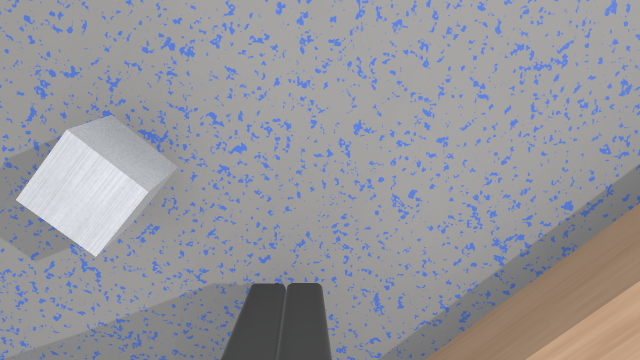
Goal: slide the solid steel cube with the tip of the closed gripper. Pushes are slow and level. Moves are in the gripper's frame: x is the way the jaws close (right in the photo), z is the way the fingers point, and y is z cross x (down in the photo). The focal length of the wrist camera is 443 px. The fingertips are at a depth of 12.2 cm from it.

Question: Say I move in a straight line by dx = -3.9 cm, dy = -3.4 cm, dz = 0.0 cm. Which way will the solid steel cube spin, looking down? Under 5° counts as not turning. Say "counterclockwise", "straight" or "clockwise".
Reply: straight

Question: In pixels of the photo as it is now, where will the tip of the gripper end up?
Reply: (129, 201)

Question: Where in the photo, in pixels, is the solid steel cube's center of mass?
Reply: (104, 182)

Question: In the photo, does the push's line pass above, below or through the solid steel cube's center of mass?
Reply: Through it
